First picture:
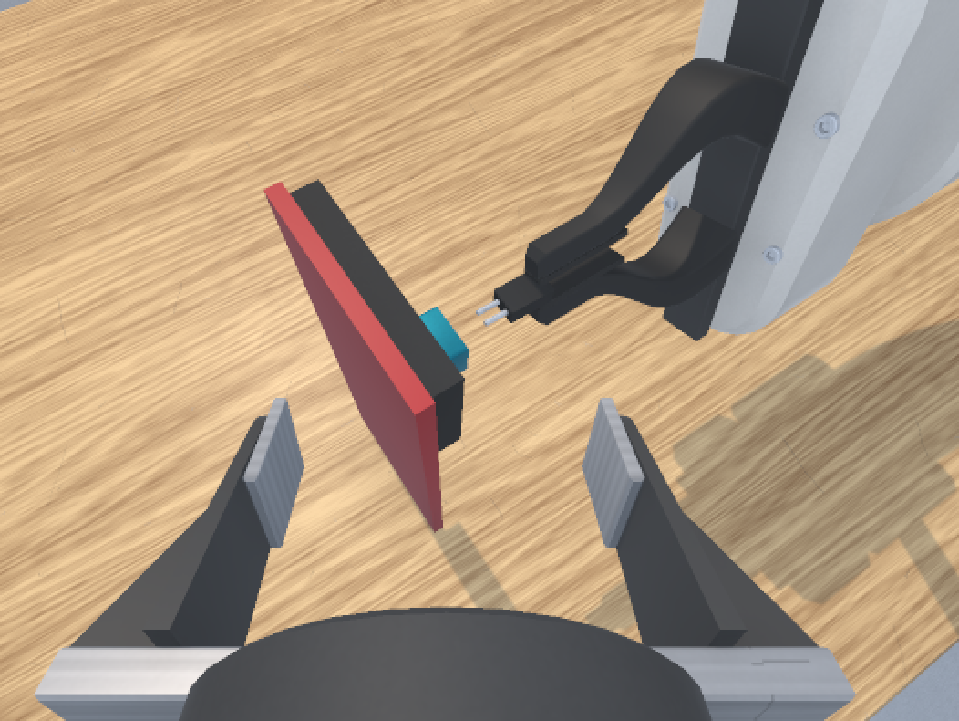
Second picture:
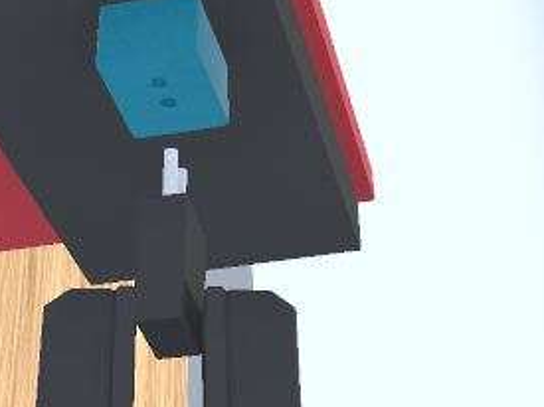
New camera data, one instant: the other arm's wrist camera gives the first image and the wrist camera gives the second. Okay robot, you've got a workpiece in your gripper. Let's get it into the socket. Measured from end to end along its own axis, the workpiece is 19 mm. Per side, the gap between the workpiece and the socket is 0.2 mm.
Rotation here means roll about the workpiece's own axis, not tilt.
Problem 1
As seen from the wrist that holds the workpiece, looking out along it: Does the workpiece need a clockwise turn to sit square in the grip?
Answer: Yes
